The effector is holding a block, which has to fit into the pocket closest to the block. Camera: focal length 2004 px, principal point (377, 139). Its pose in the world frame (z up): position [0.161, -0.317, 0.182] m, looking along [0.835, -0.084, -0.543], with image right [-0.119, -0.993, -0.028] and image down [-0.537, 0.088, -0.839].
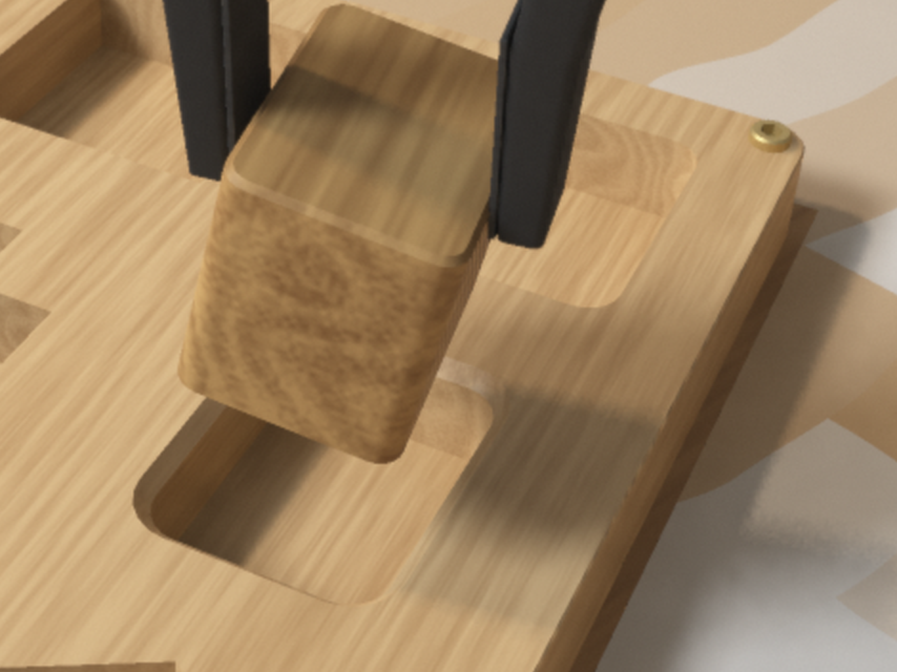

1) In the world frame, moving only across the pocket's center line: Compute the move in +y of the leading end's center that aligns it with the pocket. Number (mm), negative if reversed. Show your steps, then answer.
Move right ≈ 0.2 mm, along [-0.13, -0.99, -0.08]
Move away from the camera ≈ 1.3 mm, along [0.99, -0.13, 0.04]
y: 0.2 × -0.99 + 1.3 × -0.13 = -0.4 mm
Answer: -0.4
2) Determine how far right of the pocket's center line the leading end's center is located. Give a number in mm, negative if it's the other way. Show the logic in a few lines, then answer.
Leading end at (332, 327), pocket at (328, 447)
Gap along the axis ≈ 20.2 mm
Pushed straight in, it lands at (325, 455)
Its miss has a component of 1.8 px left
Scale that way ≈ 8.28 px/mm
Offset = 1.8 / 8.28 = 0.2 mm
Answer: -0.2
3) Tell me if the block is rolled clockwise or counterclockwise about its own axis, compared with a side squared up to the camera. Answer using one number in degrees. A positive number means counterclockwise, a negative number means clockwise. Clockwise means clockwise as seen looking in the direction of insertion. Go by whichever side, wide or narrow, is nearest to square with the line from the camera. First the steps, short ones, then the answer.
Across its leading end, its midline runs from (232, 287) to (433, 366)
Square to the camera, that would run from (228, 296) to (435, 357)
So it's rolled about 7° clockwise
Answer: -7
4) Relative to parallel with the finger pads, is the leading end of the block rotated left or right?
Left
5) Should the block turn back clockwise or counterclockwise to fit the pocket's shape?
clockwise
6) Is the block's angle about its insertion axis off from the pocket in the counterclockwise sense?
Yes.
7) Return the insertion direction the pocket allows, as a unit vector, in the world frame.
[0.04, 0.07, -1.00]
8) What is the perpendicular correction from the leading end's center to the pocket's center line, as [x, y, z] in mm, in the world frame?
[1.3, -0.4, 0.0]
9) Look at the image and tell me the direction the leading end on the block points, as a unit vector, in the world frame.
[0.14, 0.23, -0.96]
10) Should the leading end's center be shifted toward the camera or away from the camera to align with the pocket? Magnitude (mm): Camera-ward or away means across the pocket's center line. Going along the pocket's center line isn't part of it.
1.3 mm away
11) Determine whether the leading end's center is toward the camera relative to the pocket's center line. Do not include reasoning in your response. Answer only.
Yes
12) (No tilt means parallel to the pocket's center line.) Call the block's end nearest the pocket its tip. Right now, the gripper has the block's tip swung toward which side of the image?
Left
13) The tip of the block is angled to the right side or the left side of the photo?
It is angled to the left side.
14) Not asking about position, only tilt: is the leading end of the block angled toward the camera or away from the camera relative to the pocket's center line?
Away
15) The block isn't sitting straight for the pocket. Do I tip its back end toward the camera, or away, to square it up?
Away
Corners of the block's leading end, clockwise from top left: (282, 201), (472, 275), (388, 469), (176, 384)
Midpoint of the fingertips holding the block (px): (376, 178)
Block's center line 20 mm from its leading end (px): (369, 199)
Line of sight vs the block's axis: 46 deg
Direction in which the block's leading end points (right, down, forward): [-0.22, 0.75, 0.62]
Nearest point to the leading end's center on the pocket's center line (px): (334, 319)
